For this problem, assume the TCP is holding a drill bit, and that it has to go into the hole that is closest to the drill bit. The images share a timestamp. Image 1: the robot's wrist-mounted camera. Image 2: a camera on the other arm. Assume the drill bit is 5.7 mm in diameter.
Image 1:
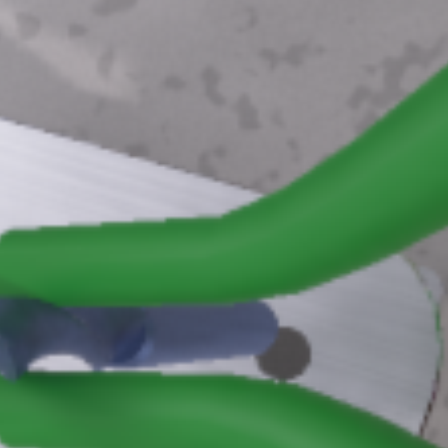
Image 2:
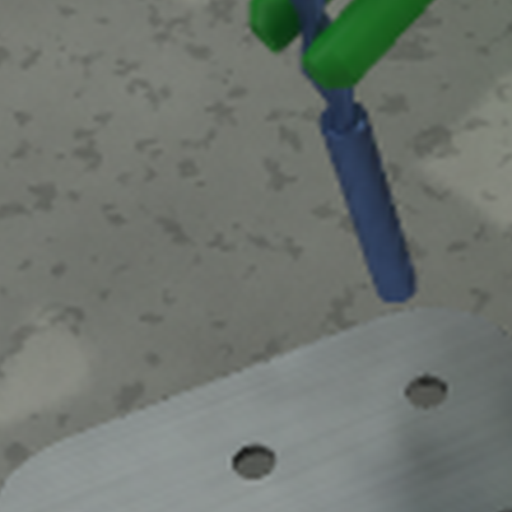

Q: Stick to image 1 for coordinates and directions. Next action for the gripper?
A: Swing the drill bit's rear end 9.1° right, pivoting on its leading end. Move the drill bit 0.6 mm right and 3.0 mm toward the bottom of the picture. Then slide it straight in.
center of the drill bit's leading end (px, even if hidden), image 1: [250, 326]
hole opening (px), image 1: [282, 353]
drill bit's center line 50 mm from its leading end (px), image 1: [20, 338]
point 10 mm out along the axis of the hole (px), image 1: [270, 355]
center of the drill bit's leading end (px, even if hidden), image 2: [397, 288]
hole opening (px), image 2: [426, 391]
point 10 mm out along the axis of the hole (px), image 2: [421, 345]
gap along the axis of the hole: 19.6 mm
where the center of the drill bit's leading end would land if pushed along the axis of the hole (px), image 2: [408, 383]
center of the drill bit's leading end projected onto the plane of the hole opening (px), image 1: [276, 326]
